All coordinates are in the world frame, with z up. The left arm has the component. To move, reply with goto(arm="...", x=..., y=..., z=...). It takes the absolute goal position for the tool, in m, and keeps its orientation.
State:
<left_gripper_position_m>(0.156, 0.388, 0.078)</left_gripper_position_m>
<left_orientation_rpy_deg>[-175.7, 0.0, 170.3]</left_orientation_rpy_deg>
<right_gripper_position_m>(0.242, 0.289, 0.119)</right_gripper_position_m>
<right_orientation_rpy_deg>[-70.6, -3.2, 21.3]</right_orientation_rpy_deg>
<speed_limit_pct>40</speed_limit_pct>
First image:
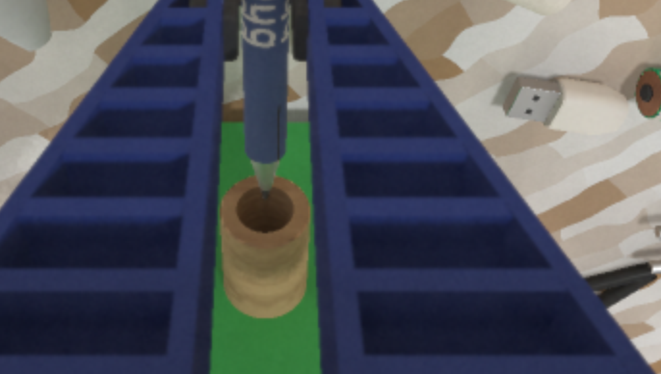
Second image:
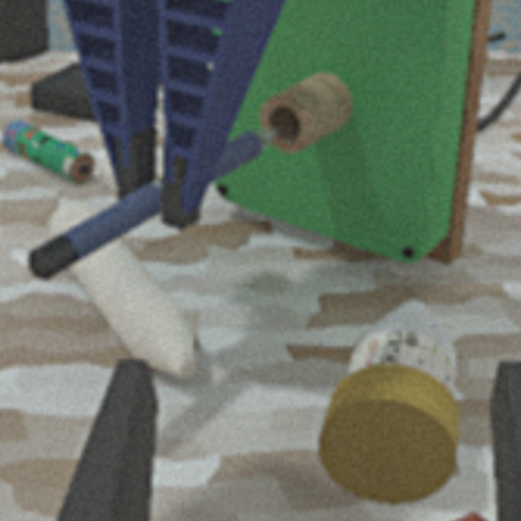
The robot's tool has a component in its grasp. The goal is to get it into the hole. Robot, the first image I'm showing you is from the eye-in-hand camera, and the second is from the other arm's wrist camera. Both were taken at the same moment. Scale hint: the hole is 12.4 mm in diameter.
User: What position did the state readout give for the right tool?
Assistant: (0.242, 0.289, 0.119)
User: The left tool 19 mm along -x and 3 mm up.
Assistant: goto(arm="left", x=0.137, y=0.388, z=0.081)
